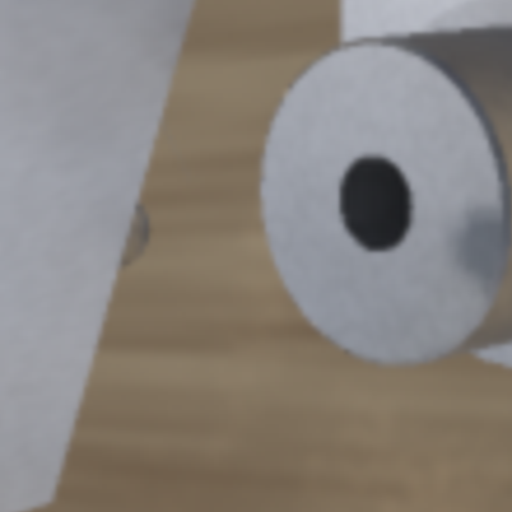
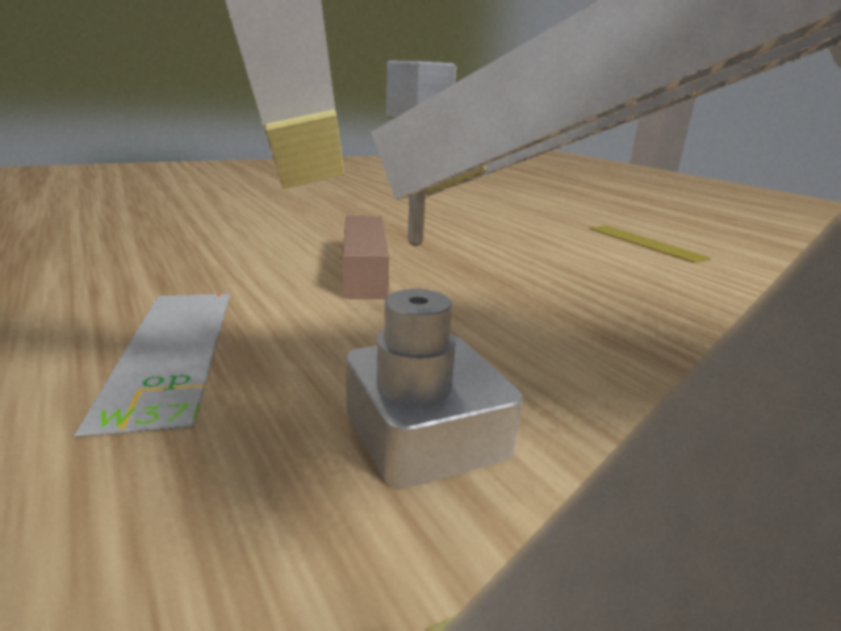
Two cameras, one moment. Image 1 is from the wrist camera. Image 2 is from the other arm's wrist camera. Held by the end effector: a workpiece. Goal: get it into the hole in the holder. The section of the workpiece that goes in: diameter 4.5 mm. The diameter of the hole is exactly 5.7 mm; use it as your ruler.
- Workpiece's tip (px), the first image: (138,224)
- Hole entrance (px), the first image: (375,203)
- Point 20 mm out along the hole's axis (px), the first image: (120,244)
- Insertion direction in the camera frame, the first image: [0.78, -0.13, 0.62]
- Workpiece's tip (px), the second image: (415,245)
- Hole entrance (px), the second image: (418,300)
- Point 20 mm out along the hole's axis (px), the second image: (421,232)
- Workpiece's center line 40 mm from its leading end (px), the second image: (421,90)
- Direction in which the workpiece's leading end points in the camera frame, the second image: [-0.04, 0.91, 0.42]
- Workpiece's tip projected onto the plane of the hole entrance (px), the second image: (413,295)
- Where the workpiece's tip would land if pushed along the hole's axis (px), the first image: (323,196)
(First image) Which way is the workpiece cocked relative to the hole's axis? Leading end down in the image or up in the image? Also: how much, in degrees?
0°
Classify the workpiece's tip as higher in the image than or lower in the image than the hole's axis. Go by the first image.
Higher
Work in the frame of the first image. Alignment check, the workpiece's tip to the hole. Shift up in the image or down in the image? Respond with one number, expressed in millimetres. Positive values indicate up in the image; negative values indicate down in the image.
-0.9
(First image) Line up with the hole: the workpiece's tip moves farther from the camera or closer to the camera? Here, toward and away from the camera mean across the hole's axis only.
Closer
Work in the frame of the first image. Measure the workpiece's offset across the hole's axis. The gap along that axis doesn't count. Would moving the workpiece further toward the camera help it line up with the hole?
Yes
